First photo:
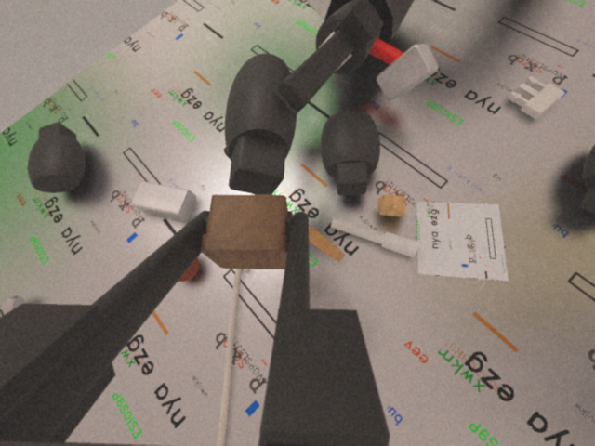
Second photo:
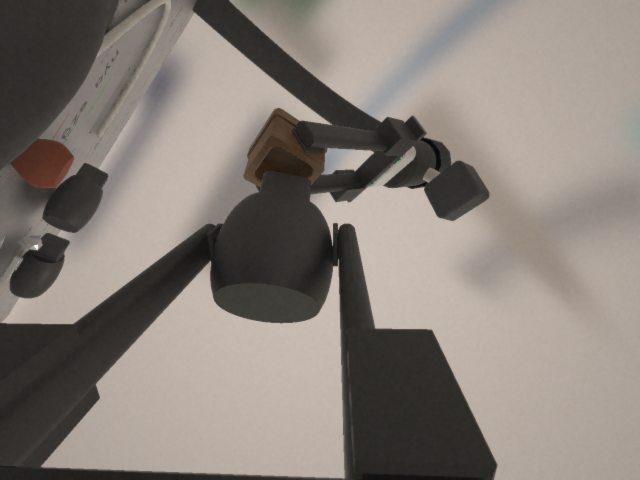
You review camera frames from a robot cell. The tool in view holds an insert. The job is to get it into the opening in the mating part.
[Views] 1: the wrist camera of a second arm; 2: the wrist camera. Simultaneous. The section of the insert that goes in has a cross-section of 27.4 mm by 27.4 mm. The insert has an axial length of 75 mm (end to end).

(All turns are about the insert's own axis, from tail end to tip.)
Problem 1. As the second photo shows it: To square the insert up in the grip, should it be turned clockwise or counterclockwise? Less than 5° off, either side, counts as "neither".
Counterclockwise
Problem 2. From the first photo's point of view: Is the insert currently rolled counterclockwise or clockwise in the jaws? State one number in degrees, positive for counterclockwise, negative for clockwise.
14
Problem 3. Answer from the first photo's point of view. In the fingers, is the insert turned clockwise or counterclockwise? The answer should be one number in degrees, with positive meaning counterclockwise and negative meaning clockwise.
14
